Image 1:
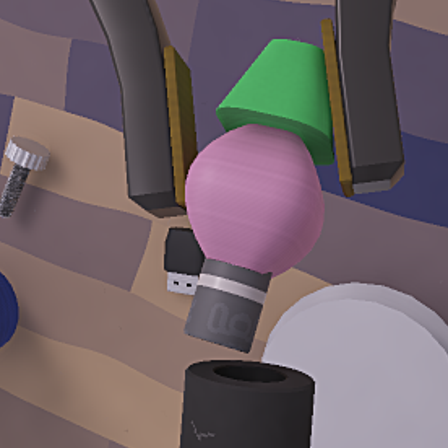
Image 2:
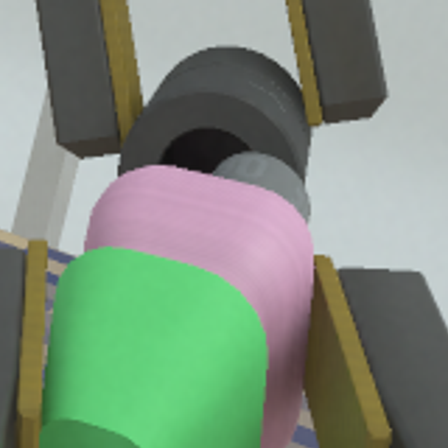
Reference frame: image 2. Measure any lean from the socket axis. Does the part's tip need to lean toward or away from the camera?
It needs to lean away from the camera.

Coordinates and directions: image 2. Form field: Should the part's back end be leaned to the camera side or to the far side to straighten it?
The back end should be leaned 15° to the camera side.

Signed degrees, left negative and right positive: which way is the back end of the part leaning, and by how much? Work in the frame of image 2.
-7°

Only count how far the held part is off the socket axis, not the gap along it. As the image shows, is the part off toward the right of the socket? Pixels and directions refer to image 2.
Yes

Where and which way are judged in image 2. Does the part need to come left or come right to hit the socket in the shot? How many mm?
Left, 5.0 mm
